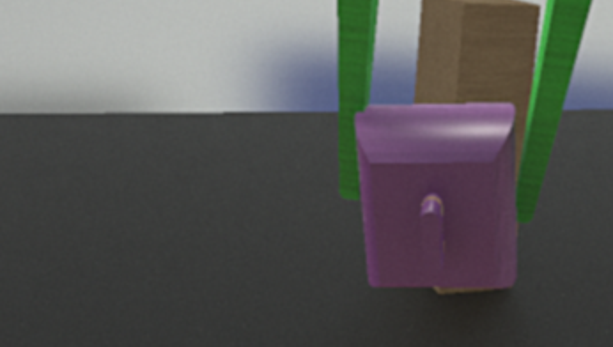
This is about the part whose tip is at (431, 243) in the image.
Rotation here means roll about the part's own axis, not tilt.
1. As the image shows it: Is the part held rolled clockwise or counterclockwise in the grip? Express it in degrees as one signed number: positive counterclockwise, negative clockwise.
9

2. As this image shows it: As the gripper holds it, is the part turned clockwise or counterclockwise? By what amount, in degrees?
Counterclockwise, 9°

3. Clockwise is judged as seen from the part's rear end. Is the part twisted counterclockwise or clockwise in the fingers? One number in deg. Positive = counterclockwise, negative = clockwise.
-9

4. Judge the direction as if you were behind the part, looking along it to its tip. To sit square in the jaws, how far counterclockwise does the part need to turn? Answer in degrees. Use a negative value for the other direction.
9
